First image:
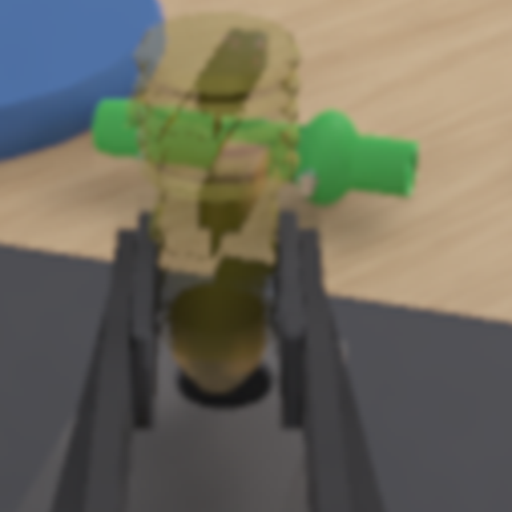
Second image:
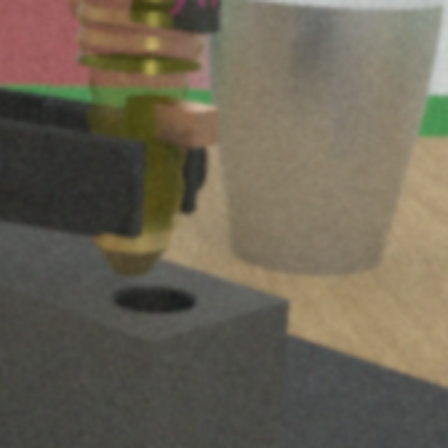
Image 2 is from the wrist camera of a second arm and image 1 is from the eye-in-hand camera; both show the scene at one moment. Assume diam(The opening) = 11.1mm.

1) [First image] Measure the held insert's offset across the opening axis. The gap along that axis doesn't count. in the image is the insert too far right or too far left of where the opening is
too far left

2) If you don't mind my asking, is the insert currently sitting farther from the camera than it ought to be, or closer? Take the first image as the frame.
closer
